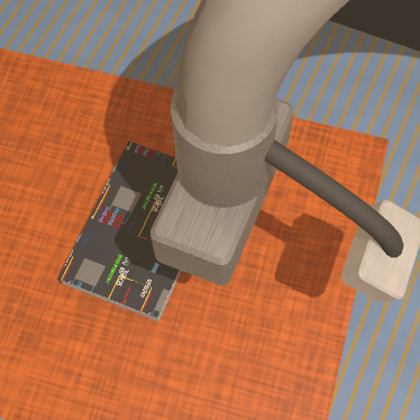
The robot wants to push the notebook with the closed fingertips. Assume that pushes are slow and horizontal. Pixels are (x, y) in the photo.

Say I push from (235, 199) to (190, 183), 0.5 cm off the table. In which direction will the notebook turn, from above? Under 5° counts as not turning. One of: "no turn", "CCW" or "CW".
CCW
